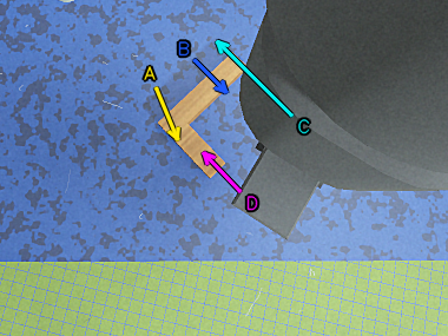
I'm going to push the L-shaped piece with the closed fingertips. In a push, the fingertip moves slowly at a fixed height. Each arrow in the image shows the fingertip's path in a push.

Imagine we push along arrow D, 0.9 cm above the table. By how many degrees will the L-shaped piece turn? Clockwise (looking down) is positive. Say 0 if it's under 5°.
9
